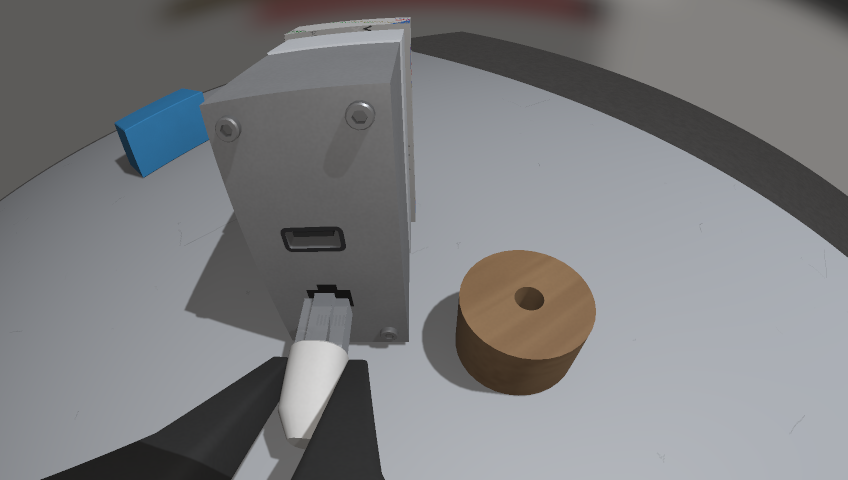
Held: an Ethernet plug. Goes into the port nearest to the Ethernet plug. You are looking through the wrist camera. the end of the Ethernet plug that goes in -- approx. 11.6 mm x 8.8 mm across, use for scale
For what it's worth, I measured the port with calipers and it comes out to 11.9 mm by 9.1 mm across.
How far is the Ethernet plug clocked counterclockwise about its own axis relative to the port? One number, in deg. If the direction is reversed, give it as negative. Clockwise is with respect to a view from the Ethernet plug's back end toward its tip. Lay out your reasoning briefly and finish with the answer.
Across its tip, its midline runs from [308, 305] to [350, 305]
Matched to the port, that would run from [308, 305] to [350, 305]
So it's rolled about 0°
=> 0
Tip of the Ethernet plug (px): [329, 305]
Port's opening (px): [330, 298]
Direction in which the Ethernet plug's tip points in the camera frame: [-0.04, -0.66, 0.75]
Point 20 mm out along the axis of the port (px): [318, 364]
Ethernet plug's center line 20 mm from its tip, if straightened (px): [317, 373]
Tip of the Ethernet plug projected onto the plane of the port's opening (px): [330, 298]
